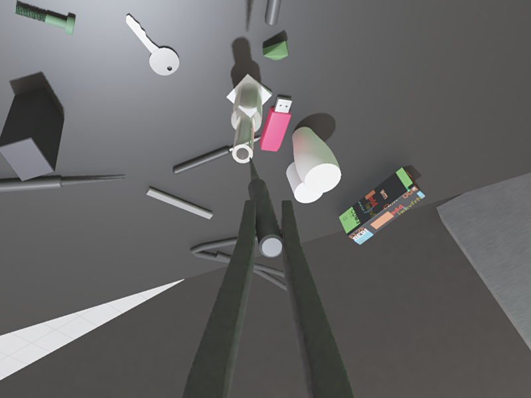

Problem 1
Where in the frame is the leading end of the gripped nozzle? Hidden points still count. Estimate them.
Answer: [250, 158]

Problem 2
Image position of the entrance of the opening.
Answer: [242, 153]

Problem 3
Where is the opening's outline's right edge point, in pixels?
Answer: [249, 154]

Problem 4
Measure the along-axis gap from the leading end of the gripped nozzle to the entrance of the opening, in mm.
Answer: 15 mm

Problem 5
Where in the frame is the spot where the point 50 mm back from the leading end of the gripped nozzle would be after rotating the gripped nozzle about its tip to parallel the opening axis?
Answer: [246, 201]

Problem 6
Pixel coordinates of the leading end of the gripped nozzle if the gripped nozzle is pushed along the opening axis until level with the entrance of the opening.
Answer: [251, 147]

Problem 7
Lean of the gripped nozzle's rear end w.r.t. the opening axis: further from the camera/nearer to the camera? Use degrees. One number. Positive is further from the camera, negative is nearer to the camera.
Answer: -11

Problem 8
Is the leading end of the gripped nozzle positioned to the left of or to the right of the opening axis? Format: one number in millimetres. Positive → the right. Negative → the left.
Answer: 5

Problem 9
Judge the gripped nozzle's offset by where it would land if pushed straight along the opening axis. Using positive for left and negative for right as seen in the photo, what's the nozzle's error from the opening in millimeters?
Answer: -5 mm

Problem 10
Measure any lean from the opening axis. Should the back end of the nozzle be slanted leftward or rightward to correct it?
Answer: It should be slanted leftward.

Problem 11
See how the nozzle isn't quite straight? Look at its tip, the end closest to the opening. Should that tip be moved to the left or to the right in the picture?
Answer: Right

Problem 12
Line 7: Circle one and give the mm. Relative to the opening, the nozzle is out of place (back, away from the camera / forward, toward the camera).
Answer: Forward, toward the camera, 5 mm

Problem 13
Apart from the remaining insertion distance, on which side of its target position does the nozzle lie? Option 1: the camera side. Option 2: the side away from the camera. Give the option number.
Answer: 1
